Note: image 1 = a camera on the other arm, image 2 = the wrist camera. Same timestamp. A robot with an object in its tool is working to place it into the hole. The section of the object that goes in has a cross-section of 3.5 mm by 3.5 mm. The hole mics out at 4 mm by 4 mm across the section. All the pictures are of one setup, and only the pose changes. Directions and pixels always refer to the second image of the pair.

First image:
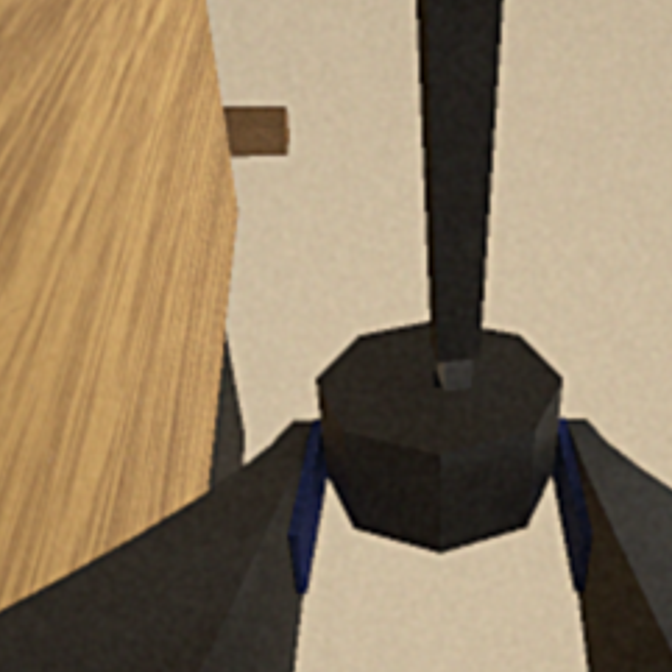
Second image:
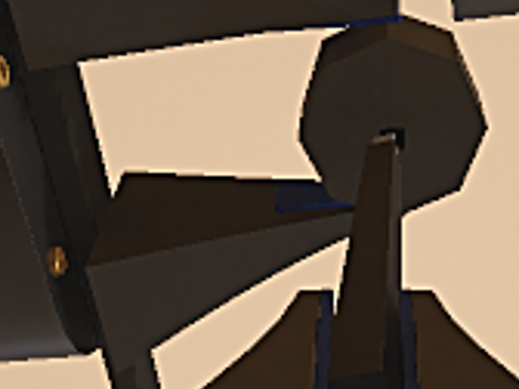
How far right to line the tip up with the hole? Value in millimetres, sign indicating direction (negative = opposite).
1.2
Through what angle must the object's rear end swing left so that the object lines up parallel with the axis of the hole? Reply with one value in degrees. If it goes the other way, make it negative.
-3
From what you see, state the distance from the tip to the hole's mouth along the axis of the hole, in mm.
0.3

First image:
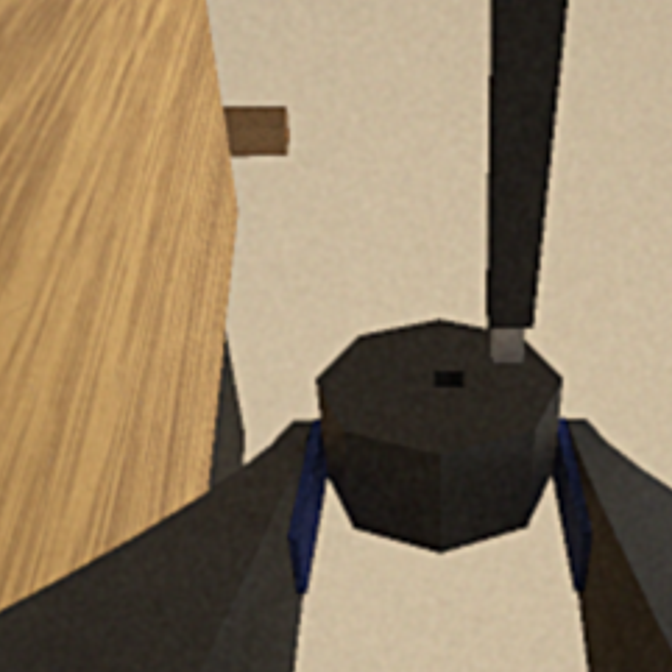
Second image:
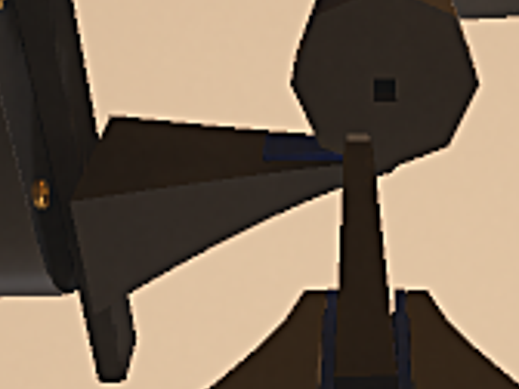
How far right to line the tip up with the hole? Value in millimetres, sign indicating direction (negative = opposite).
4.8
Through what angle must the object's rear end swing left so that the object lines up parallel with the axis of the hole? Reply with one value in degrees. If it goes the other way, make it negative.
1
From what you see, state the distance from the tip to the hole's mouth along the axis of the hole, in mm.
6.2

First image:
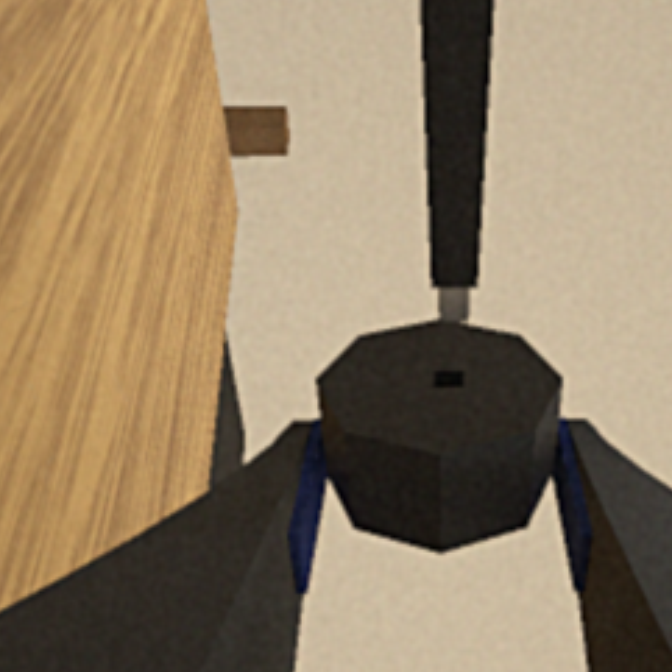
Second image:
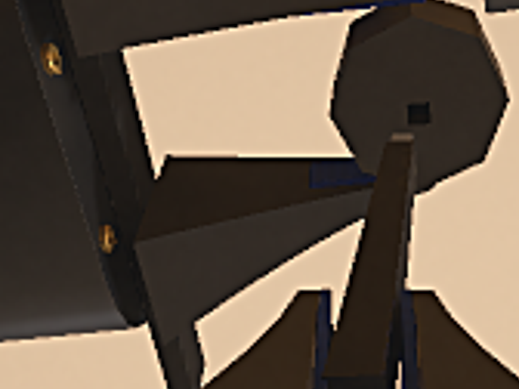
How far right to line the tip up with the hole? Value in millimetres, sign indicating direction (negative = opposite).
2.9
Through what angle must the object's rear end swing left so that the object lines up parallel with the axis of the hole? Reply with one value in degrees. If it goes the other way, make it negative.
-5
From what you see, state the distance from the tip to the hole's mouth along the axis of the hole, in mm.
11.0

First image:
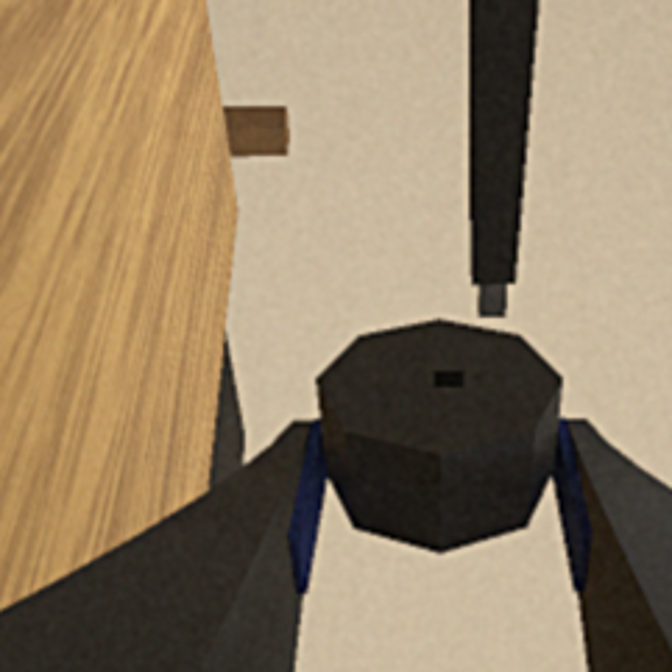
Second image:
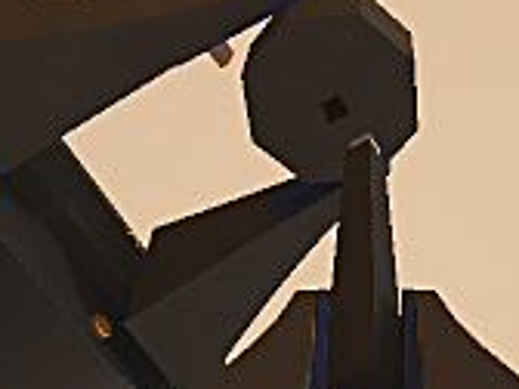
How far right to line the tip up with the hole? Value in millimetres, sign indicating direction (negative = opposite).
-5.6
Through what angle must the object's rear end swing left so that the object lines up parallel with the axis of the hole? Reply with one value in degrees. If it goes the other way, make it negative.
0
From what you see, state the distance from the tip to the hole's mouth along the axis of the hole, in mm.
7.9
